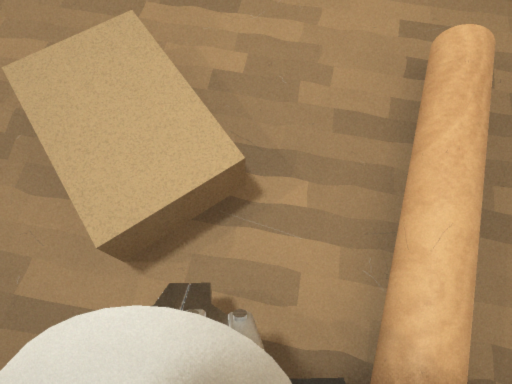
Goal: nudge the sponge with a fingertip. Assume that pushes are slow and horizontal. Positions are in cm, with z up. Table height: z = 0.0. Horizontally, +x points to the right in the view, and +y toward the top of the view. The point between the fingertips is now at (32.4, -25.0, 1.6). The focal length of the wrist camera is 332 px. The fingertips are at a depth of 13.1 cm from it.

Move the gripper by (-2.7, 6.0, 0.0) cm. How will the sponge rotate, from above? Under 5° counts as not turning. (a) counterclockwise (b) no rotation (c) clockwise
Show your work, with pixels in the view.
The push goes from (191, 306) to (141, 170).
In the view, it goes mostly up.
The center of mass is at (128, 128).
The push's line passes through the center of mass.
Pushing up, through the center of mass, slides it with almost no turn.
Answer: b
